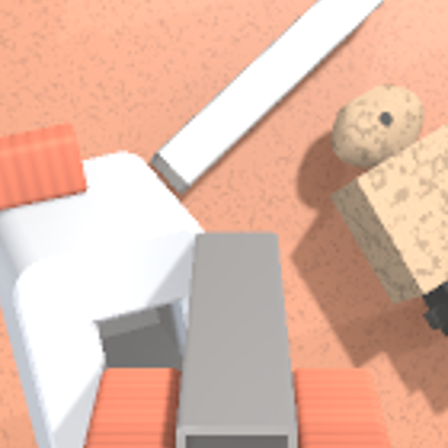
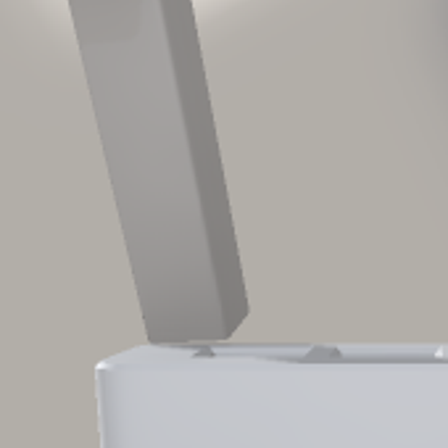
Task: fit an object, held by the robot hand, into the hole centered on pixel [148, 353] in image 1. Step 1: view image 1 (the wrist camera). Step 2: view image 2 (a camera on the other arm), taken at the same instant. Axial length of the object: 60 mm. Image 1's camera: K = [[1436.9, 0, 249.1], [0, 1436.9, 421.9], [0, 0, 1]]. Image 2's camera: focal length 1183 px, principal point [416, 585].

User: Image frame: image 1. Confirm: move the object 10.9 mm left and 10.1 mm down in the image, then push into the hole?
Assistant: Not yet. Swing the object's tail end 16° right and 3° down in the image, pivoting on its tip. Twist it 10° counterclockwise, as seen from its tail end. Then make that move, and guide it straight in.

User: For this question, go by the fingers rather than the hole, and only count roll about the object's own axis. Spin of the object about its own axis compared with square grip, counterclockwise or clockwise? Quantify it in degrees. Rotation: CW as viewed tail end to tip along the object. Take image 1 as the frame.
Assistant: 0°
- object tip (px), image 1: [236, 272]
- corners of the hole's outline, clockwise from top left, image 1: [97, 325], [182, 302], [197, 379], [115, 402]
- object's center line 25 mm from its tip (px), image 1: [236, 340]
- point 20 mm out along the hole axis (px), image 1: [189, 420]
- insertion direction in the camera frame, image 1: [-0.29, -0.42, 0.86]
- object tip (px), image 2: [200, 326]
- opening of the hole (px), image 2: [254, 351]
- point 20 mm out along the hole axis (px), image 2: [247, 160]
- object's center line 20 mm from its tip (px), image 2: [163, 155]
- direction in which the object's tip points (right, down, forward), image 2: [0.11, 0.84, 0.53]
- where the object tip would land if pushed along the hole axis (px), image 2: [200, 342]
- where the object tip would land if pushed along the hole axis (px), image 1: [232, 267]

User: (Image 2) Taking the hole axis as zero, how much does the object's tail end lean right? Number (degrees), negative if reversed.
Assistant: -8

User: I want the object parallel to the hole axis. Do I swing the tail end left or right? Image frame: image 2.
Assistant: right

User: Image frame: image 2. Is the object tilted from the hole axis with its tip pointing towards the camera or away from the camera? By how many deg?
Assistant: 15° away
